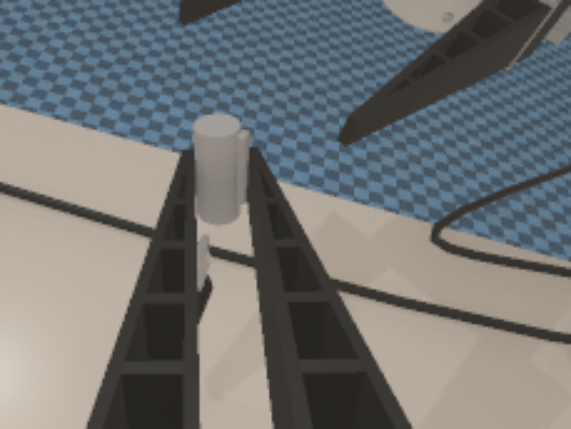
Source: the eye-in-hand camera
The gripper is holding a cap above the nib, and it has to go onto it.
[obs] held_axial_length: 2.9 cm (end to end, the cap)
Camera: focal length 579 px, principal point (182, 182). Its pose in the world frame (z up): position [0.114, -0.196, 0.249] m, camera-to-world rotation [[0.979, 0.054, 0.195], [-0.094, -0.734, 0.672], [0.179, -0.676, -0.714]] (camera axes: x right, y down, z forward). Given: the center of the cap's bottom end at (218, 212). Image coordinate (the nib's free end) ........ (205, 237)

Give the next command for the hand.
Swing the cap's top 16° right and 7° to the near side, pivoting on its lower end. Move the cap 1.2 mm left and 1.2 mm to the near side. Then guide it straight on.
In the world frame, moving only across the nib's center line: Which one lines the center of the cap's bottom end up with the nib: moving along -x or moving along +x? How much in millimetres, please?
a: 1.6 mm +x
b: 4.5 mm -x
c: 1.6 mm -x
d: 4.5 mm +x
c
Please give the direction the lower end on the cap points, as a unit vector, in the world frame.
[0.21, -0.22, -0.95]
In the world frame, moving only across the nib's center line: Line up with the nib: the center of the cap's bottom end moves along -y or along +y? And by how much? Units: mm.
-y, 0.7 mm
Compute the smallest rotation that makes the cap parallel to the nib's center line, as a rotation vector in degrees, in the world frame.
[13, 12, 0]
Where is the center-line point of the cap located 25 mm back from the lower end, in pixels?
(217, 139)
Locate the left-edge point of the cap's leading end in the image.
(197, 209)
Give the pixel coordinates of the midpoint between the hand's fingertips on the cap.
(220, 163)
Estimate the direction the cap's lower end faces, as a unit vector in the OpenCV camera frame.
[0.05, 0.82, 0.58]
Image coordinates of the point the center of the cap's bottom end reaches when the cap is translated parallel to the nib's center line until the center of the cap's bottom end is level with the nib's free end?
(210, 235)
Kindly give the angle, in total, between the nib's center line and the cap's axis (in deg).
18°
